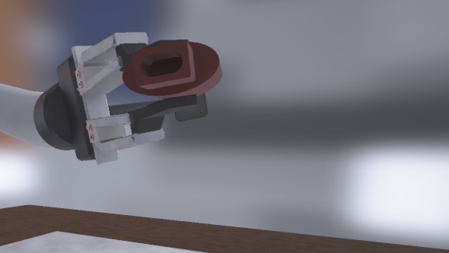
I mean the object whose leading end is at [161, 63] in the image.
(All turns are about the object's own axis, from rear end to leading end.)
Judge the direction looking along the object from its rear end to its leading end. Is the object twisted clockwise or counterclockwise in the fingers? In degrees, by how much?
Counterclockwise, 3°

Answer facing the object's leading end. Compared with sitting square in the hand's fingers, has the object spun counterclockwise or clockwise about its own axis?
Clockwise

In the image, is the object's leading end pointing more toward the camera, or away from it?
Toward
